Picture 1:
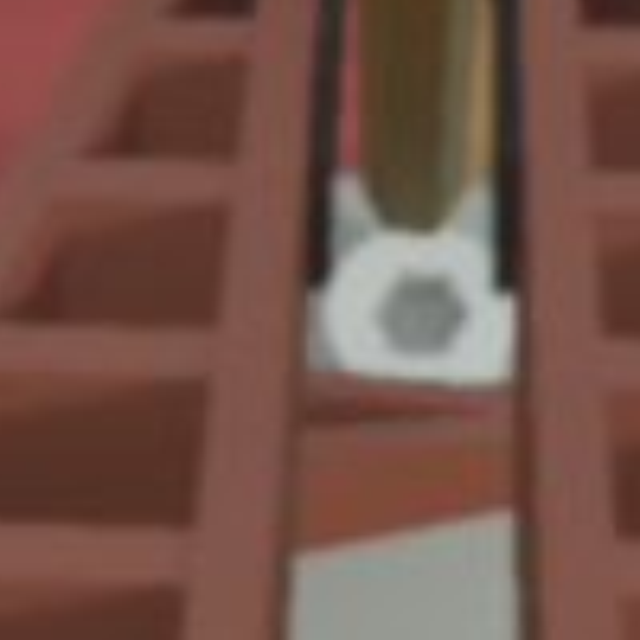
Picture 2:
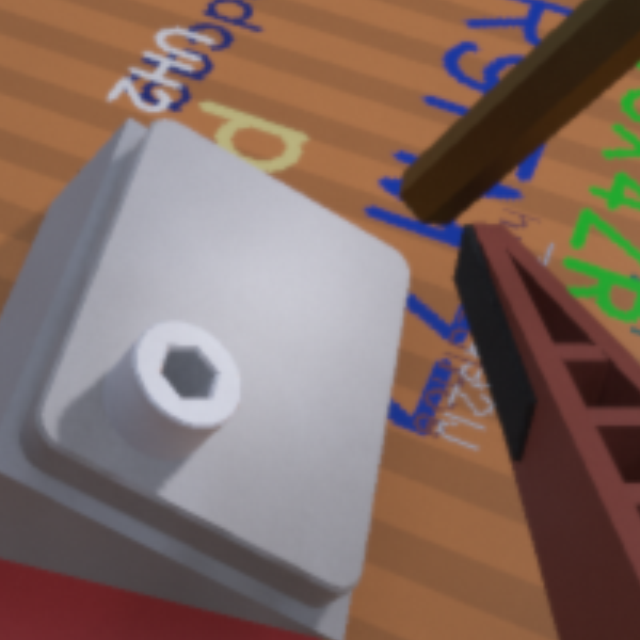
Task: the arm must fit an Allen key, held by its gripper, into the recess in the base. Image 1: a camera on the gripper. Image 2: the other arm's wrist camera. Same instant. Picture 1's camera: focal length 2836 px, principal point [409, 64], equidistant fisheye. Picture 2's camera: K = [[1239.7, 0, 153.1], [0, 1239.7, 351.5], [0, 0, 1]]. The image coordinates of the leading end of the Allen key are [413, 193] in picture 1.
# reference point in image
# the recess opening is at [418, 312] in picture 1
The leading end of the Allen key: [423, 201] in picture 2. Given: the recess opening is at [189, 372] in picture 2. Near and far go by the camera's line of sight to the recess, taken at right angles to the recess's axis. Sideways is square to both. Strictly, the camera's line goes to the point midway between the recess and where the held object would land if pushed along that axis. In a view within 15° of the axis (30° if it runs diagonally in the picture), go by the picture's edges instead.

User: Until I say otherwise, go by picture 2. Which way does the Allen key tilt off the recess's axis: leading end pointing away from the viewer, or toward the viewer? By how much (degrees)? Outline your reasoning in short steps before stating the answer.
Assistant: If it were straight, the Allen key would be seen about 55° from end-on
It's seen about 53° from end-on
Its tail end leans 55 - 53 = 2° toward the viewer, so its leading end points away from the viewer
Answer: Away, 2 deg
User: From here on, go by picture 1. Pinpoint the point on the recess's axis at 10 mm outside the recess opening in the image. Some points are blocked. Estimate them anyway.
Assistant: [425, 275]
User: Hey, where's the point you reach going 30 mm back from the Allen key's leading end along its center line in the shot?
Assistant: [417, 27]
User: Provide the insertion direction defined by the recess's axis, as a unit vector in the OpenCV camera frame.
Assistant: [-0.04, 0.36, 0.93]
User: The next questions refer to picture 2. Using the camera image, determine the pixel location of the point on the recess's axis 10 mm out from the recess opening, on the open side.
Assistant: [229, 330]
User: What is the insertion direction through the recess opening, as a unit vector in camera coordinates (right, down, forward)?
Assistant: [-0.45, 0.49, 0.75]
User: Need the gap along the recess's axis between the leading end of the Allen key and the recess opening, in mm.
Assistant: 41.7 mm
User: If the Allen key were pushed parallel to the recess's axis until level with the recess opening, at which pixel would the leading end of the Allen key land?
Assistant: [215, 401]
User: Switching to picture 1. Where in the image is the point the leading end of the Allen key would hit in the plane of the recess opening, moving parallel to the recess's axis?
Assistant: [389, 361]
